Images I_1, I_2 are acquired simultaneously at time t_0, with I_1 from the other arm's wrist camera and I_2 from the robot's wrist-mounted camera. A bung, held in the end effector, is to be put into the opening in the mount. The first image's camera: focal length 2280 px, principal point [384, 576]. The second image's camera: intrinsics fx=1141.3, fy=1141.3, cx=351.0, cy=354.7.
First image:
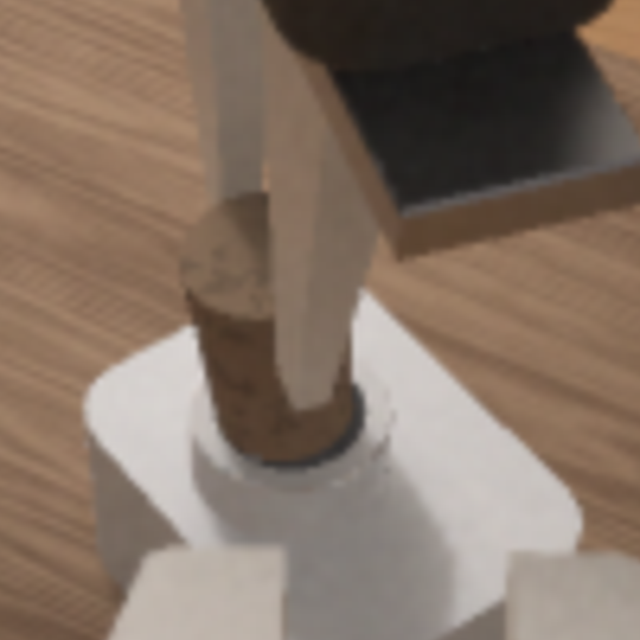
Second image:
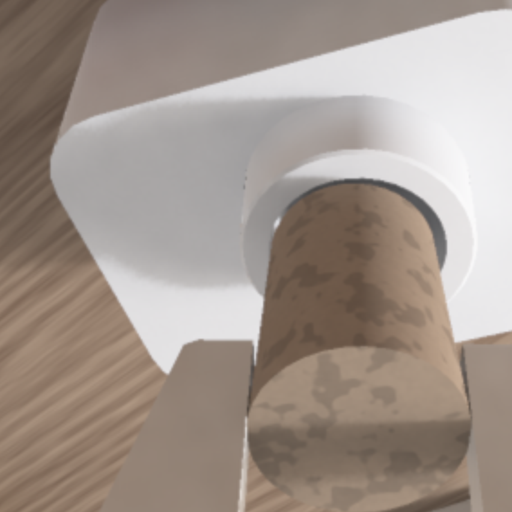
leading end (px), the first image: [284, 405]
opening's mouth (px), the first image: [290, 410]
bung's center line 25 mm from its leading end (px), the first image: [267, 279]
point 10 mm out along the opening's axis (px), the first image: [291, 361]
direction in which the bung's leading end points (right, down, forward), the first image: [0.05, 0.56, 0.83]
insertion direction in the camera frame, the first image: [-0.05, 0.58, 0.81]
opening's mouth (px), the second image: [358, 251]
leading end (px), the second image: [352, 255]
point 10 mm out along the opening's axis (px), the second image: [359, 309]
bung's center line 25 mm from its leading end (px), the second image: [357, 401]
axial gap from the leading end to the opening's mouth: 2.2 mm
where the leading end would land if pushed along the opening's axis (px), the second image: [352, 242]
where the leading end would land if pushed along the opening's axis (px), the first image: [283, 416]
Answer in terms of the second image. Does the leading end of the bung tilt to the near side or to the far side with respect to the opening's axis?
far side
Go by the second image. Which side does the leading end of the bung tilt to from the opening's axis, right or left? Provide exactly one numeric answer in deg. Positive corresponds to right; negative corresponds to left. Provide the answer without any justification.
-1
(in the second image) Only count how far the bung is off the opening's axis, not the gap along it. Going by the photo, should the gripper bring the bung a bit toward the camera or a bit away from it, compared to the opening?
A bit away from the camera, 1.2 mm.
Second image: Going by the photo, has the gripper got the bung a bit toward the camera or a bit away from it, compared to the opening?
A bit toward the camera, 1.2 mm.
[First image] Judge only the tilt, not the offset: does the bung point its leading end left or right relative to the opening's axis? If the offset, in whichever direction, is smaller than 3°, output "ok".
right
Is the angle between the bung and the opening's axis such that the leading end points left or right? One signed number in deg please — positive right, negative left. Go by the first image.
5
